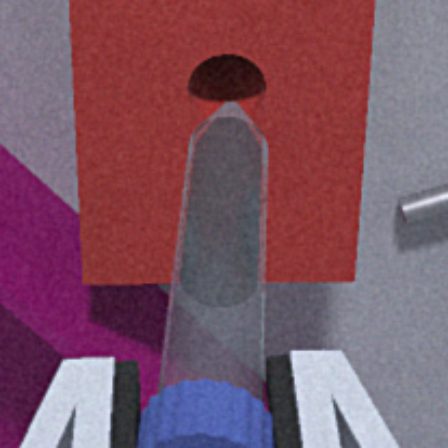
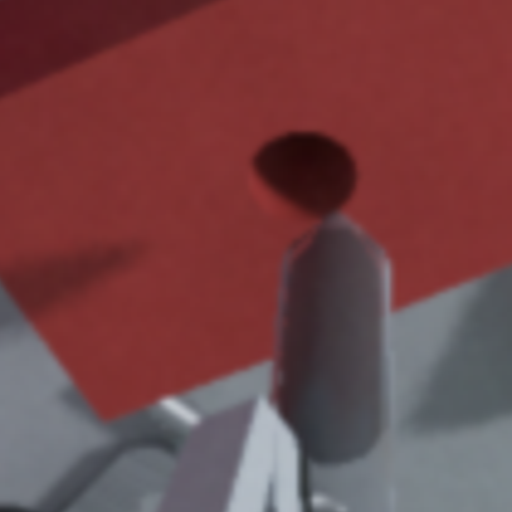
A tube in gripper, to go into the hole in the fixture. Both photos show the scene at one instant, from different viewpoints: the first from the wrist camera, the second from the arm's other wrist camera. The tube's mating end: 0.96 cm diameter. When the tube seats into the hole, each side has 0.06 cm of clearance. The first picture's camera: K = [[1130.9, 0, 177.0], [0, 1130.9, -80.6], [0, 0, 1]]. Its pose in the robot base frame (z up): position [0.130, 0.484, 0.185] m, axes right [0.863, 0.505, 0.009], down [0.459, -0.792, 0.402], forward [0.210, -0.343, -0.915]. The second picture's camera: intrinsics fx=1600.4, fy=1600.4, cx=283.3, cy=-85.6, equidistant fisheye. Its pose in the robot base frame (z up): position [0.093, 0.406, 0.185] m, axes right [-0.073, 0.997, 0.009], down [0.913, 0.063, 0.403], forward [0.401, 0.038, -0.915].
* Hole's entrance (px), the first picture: (226, 88)
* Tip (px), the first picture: (231, 109)
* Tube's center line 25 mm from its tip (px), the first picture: (221, 241)
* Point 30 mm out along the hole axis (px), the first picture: (239, 232)
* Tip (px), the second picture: (336, 223)
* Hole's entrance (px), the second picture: (302, 177)
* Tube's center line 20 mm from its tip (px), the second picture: (332, 346)
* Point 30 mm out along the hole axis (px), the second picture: (309, 374)
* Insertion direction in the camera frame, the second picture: [-0.01, -0.40, 0.92]
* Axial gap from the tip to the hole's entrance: 10 mm
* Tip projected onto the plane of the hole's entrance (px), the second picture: (332, 165)
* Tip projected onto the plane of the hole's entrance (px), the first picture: (227, 67)
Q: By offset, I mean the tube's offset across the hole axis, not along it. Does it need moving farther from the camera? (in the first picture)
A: Yes.
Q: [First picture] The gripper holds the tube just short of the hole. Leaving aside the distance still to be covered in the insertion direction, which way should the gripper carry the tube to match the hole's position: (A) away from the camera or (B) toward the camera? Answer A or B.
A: A
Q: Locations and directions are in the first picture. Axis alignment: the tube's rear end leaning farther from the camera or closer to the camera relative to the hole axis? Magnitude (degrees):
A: 0°
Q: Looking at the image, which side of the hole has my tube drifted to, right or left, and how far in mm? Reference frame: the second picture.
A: Right, 3 mm
